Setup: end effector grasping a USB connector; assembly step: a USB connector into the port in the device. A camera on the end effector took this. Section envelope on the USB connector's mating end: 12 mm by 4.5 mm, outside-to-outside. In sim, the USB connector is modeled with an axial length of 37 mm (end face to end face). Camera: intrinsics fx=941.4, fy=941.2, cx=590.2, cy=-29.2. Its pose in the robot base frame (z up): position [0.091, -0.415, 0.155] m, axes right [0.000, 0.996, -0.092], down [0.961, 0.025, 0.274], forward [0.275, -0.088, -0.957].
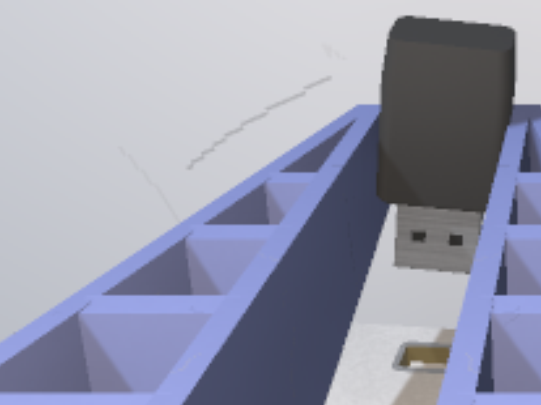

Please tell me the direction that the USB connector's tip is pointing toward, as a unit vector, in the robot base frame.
[0.99, -0.11, -0.04]
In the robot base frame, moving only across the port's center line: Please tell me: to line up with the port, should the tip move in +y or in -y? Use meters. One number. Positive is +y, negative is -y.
0.0000
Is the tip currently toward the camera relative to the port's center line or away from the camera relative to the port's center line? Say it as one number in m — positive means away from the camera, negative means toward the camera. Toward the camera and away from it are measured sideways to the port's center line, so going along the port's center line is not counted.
0.0000
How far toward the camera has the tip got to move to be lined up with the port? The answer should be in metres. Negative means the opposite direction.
0.0000
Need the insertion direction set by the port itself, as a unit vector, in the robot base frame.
[1.00, 0.00, 0.00]
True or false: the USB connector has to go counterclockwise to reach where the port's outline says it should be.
False.
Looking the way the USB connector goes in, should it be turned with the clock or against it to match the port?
With it
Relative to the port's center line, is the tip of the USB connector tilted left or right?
left
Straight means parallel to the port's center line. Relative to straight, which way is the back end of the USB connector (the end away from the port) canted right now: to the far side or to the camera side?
Camera side
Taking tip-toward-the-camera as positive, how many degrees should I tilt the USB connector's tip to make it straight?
3.8 degrees
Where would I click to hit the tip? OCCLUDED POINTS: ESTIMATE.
[437, 262]
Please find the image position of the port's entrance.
[442, 358]
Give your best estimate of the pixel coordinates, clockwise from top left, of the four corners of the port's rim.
[406, 345], [485, 350], [478, 371], [398, 366]
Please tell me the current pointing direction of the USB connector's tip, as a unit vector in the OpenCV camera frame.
[-0.11, 0.94, 0.32]
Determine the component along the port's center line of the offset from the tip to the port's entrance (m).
0.0166 m
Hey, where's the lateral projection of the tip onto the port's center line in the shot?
[437, 262]
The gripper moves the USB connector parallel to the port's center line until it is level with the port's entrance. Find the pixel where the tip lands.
[442, 358]
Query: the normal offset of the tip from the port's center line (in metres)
0.0000 m
